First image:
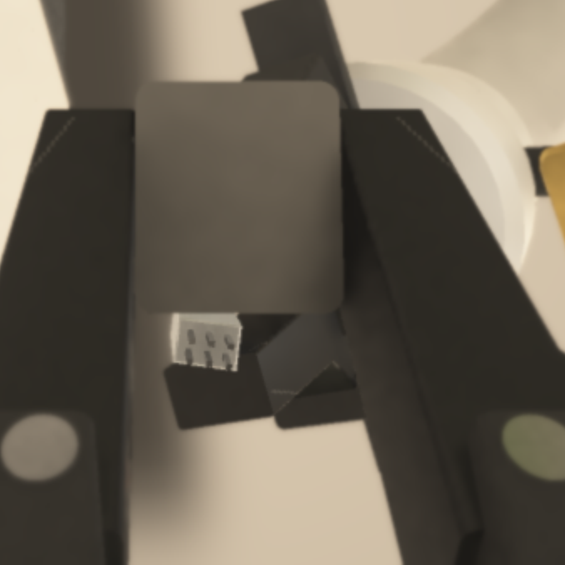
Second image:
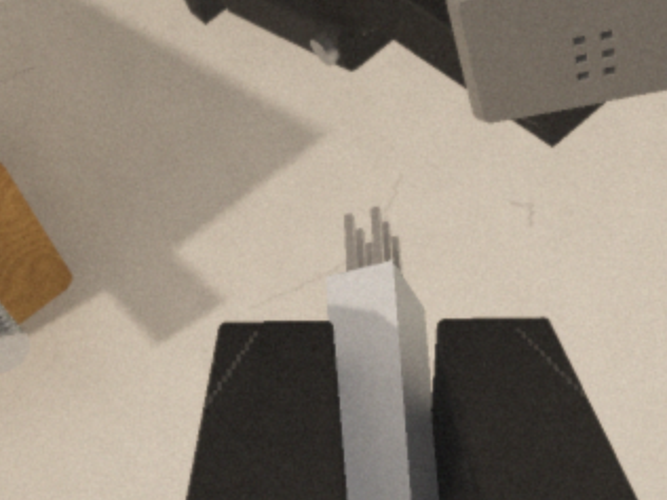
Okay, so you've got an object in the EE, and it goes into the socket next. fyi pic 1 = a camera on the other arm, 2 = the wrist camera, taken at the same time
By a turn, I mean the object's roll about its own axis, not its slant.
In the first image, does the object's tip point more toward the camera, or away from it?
Toward
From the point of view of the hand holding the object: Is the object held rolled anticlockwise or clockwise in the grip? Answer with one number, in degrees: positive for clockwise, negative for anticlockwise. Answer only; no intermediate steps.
-24
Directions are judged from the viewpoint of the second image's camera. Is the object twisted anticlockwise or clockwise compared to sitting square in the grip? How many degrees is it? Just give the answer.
24 degrees anticlockwise
